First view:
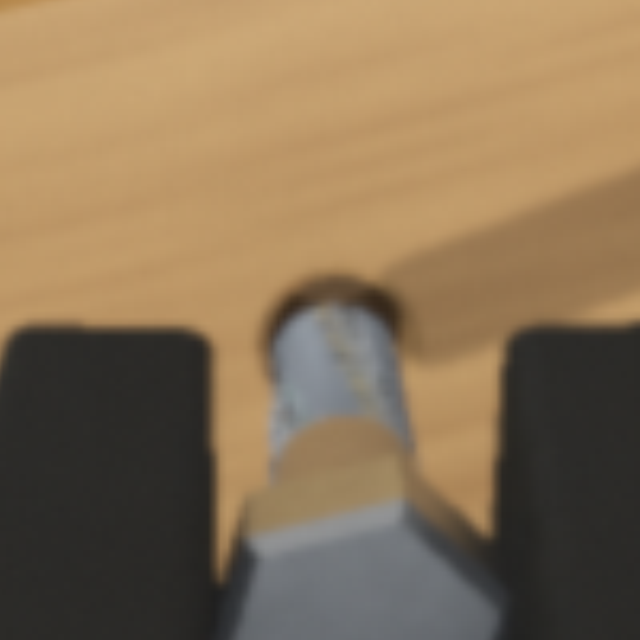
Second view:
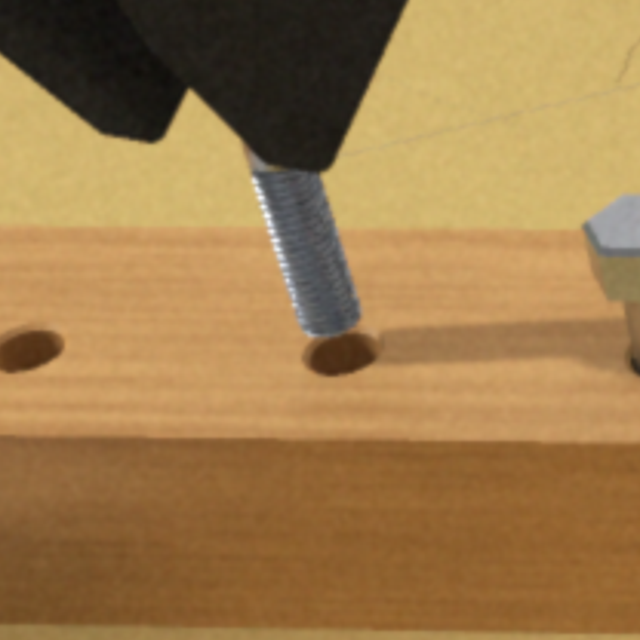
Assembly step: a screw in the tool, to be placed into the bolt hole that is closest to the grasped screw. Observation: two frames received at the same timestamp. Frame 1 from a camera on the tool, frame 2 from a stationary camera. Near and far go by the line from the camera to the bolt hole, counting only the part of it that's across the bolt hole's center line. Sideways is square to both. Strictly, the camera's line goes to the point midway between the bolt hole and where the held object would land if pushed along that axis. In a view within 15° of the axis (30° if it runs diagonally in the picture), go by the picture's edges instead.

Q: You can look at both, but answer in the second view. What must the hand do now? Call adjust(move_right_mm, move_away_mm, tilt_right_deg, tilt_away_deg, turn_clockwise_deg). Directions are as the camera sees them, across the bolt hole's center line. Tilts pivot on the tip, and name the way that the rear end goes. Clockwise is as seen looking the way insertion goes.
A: adjust(0.2, -0.2, 0, 0, 0)
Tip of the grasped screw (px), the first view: (333, 362)
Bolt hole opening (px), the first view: (339, 344)
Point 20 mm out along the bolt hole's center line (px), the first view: (355, 488)
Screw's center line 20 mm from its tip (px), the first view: (348, 515)
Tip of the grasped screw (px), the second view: (331, 320)
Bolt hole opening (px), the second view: (343, 350)
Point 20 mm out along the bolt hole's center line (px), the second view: (280, 147)
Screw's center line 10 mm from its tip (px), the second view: (300, 220)
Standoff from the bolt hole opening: 3.0 mm
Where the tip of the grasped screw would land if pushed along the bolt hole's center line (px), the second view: (340, 349)
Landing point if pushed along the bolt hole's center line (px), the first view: (332, 344)
